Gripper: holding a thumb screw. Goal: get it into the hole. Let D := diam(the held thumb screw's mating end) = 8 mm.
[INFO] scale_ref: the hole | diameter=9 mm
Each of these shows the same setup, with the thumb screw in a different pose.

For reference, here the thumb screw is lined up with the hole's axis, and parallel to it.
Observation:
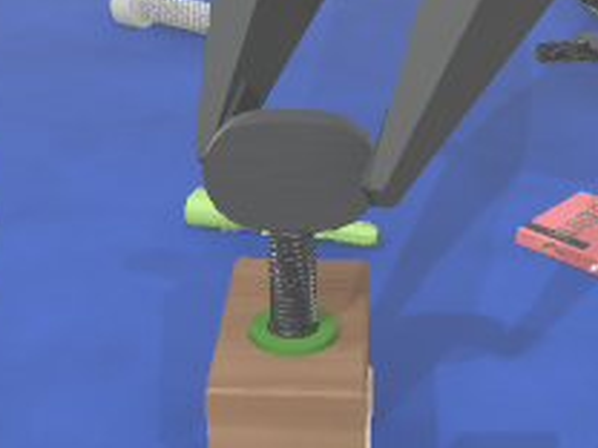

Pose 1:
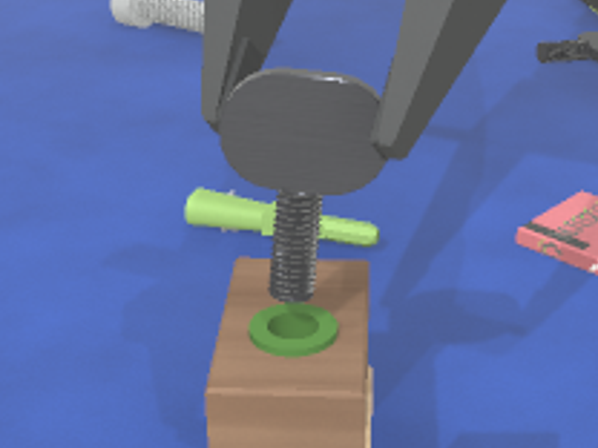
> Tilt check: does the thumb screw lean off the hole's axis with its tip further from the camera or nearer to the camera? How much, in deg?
Nearer, 7°
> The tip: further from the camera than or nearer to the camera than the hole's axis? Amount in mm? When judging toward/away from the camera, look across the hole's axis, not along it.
Further, 1 mm
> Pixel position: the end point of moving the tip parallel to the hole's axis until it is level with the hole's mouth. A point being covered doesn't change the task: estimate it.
(291, 321)

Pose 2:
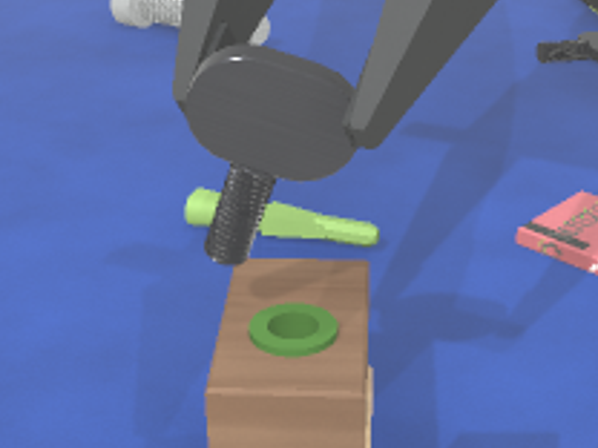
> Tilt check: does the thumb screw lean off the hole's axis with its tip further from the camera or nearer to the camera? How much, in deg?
Further, 10°
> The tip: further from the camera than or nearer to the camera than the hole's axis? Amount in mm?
Further, 6 mm
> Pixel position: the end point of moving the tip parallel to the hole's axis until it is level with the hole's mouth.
(227, 310)

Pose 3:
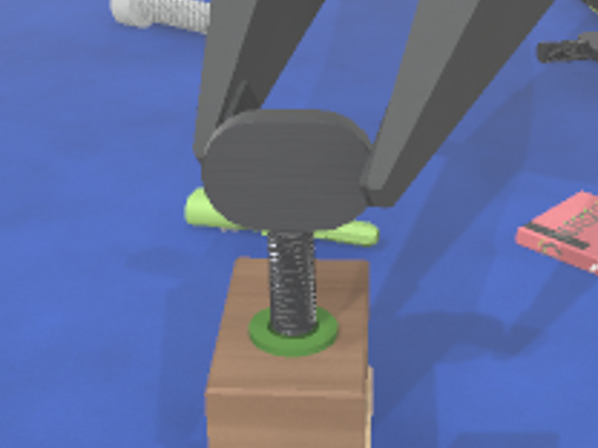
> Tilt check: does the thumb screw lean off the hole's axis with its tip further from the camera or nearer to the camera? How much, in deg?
0°
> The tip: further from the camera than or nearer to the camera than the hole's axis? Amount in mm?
0 mm
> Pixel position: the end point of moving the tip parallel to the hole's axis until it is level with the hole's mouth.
(293, 325)

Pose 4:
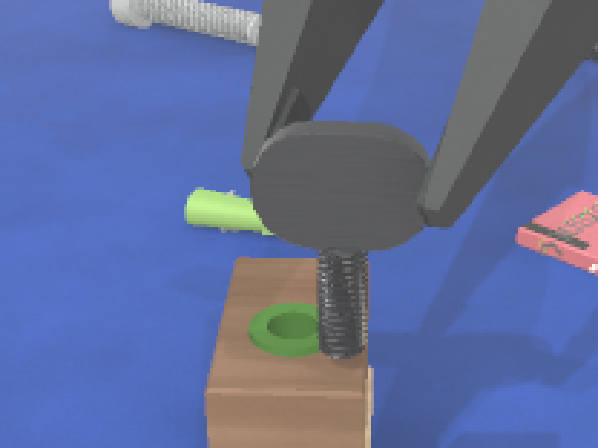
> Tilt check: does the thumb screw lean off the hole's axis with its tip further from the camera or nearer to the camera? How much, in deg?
0°
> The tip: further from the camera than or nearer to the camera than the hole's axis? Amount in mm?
Nearer, 10 mm
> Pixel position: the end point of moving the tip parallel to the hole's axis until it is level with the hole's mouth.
(342, 358)

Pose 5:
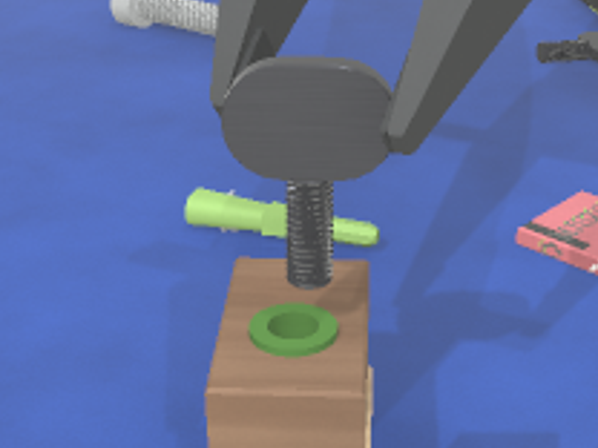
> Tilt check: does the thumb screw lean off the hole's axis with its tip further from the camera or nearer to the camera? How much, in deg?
Nearer, 2°
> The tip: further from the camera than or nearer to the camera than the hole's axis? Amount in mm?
Further, 2 mm
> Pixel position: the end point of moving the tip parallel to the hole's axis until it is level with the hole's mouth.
(309, 320)

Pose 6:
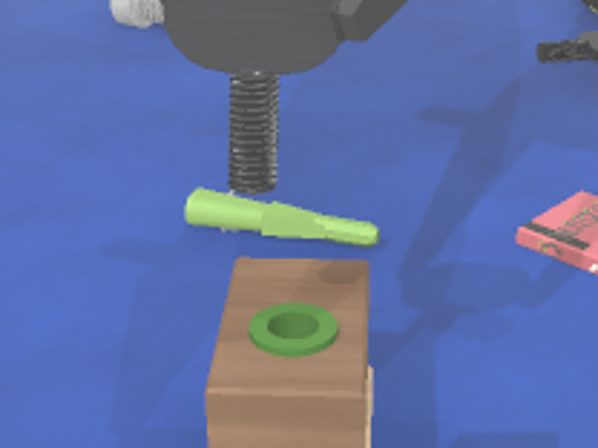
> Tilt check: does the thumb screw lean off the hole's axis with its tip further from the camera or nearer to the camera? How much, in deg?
Nearer, 5°
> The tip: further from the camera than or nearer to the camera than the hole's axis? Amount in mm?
Nearer, 3 mm
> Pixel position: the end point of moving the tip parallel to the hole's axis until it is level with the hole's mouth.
(257, 336)

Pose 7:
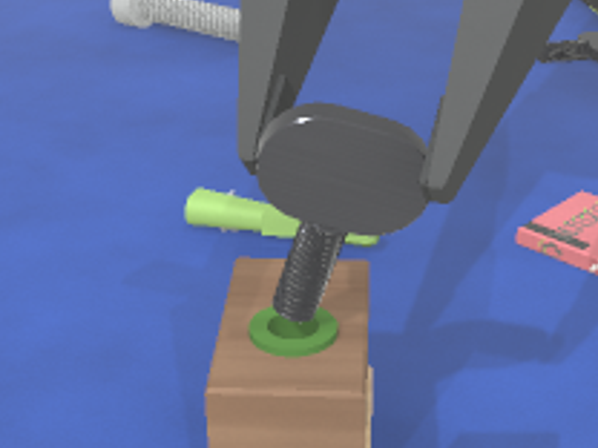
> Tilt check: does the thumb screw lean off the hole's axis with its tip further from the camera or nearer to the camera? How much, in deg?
Further, 9°
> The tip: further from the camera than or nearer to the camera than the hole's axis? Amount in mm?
0 mm
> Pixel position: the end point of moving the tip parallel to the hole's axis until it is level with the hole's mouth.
(293, 326)
